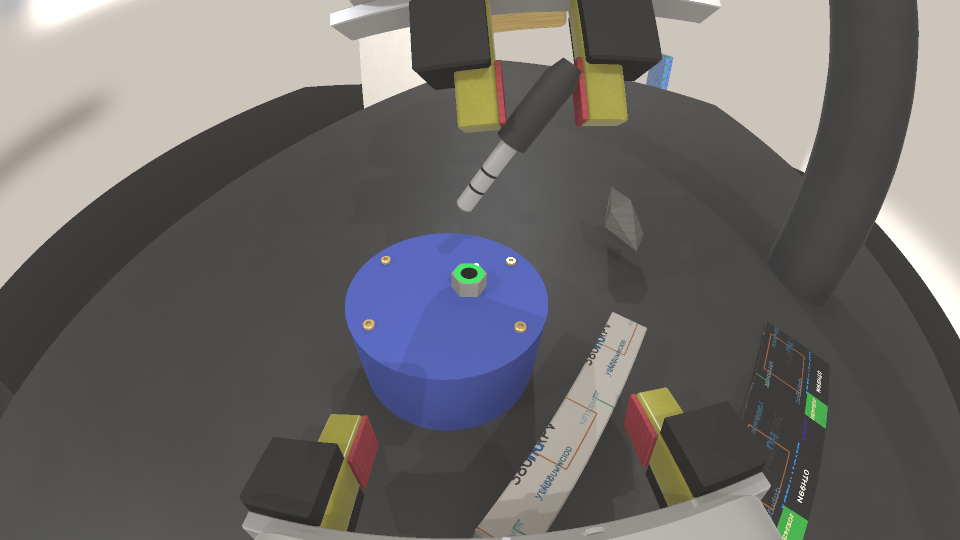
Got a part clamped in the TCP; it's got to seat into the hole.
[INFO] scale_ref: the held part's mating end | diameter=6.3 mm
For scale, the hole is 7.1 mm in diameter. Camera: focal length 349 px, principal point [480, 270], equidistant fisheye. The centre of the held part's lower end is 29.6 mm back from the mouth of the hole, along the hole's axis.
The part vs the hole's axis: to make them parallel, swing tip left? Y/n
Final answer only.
No

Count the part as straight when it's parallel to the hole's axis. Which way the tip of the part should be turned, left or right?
It should be turned to the right.

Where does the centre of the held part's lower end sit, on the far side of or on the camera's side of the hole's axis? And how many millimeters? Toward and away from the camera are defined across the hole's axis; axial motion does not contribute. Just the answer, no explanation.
Far side, 2.1 mm

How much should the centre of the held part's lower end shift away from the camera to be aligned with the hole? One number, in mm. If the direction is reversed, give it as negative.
-2.1

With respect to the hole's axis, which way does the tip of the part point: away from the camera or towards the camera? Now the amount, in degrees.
Away, 1.4°
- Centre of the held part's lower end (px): [462, 207]
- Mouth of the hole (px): [469, 273]
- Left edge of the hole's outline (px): [460, 273]
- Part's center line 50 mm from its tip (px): [548, 94]
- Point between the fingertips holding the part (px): [543, 124]
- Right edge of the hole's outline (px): [477, 273]
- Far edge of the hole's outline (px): [469, 267]
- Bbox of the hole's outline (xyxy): [460, 267, 477, 279]
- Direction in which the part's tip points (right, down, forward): [-0.55, 0.63, 0.55]
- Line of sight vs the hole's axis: 49.0°
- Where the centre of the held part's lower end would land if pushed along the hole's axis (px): [462, 269]
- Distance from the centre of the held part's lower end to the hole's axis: 3.5 mm
